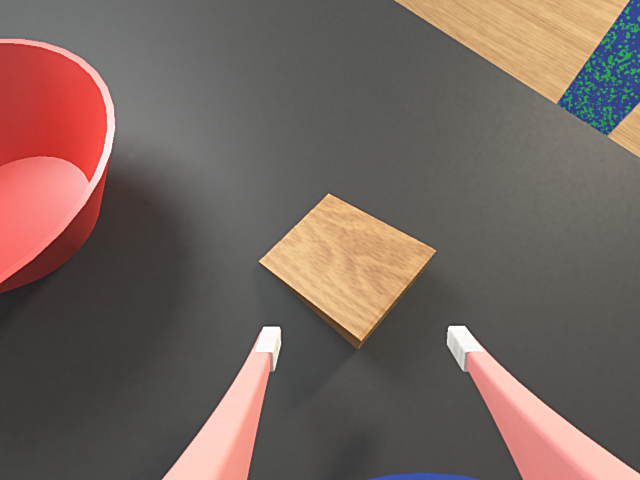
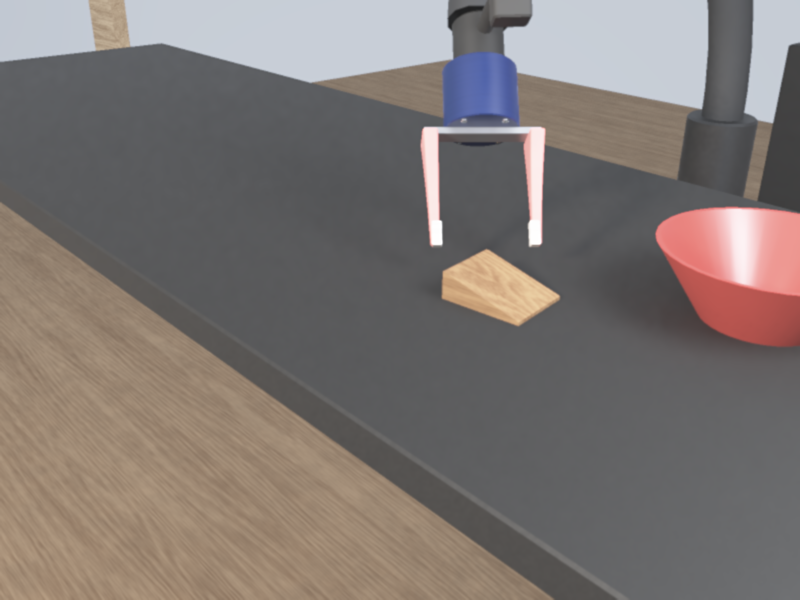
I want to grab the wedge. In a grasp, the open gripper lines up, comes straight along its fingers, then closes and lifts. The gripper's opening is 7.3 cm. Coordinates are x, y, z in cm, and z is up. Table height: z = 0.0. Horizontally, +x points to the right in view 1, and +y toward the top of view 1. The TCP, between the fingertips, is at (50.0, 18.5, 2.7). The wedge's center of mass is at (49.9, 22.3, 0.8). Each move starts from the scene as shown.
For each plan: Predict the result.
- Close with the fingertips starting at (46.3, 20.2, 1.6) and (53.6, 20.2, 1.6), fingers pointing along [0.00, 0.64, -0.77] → It slips out of the fingers as they lift.
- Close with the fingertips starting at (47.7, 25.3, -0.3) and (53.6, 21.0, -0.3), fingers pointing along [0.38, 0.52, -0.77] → A finger hits the wedge on the way in.
